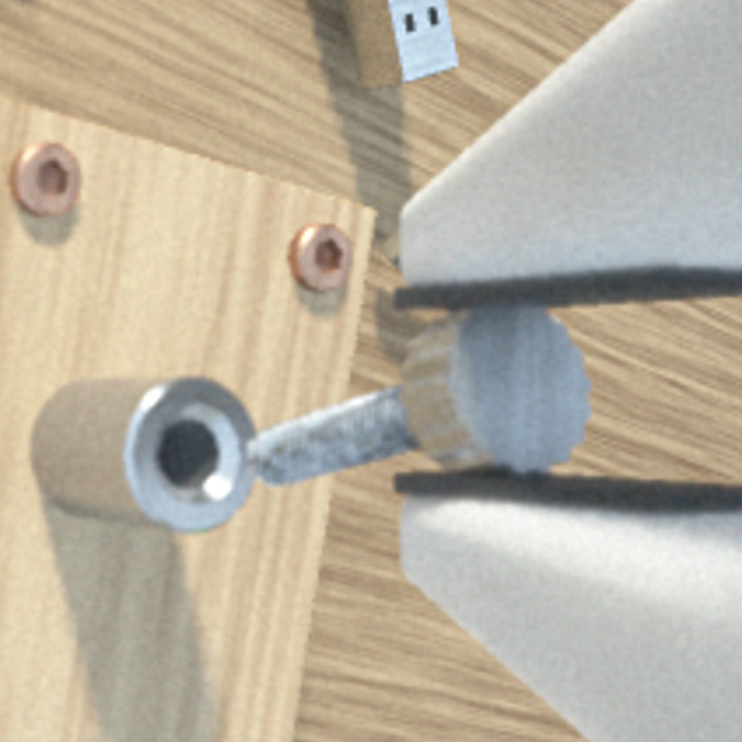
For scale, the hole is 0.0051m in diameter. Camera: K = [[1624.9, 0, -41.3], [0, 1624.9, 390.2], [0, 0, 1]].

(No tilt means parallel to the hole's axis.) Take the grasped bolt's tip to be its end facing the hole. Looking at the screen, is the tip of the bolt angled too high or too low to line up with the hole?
Too low
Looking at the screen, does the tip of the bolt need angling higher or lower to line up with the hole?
Higher
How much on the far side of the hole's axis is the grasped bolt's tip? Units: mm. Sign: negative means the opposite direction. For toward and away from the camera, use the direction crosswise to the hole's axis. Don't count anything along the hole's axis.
1.0
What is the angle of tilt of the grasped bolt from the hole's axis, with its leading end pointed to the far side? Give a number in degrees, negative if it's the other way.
3
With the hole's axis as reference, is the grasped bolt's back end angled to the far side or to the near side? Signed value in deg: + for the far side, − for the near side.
-3
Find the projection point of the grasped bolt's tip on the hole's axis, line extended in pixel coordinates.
(259, 459)
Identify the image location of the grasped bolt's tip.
(272, 457)
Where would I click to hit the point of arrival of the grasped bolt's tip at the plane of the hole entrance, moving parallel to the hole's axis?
(209, 453)
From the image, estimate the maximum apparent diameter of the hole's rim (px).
73 px
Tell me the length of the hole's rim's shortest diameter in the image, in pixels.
62 px
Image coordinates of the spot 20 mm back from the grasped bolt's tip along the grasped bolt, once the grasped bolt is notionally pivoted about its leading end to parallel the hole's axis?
(488, 471)
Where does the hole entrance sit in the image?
(196, 455)
